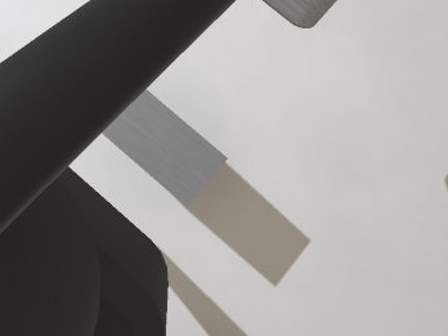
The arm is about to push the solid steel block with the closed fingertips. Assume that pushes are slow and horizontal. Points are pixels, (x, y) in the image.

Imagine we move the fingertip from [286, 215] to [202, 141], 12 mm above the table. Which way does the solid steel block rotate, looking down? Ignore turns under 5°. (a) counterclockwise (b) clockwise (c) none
a
